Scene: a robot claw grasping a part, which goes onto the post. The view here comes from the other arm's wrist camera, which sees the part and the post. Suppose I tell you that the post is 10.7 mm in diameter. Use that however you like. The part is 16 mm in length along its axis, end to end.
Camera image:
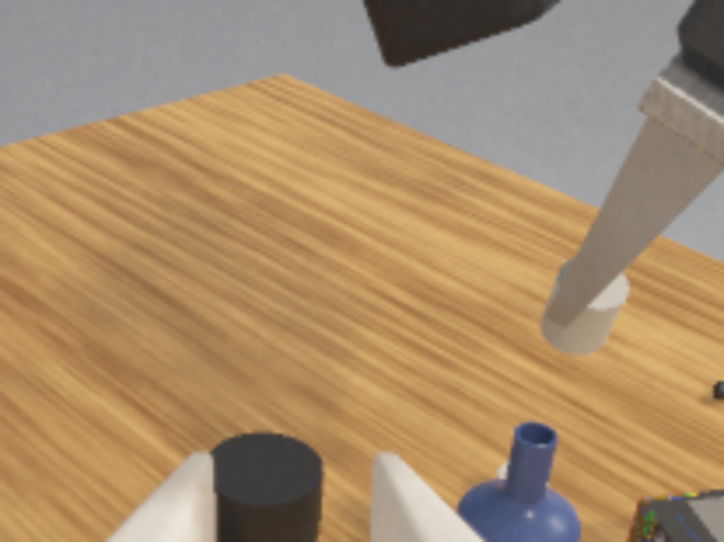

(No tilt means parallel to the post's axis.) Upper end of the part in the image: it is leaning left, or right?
right

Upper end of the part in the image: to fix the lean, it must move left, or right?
left

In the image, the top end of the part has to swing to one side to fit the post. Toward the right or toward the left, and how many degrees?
Toward the left, 8°

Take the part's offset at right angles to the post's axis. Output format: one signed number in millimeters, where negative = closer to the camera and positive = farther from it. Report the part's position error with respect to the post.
10.6

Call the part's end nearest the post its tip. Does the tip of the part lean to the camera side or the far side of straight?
It leans to the far side, by 17°.

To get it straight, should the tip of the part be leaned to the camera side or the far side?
Lean it 17° to the camera side.

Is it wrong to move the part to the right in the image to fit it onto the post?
Yes

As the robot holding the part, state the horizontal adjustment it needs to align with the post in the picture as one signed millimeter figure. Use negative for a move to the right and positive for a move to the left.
+3.1 mm
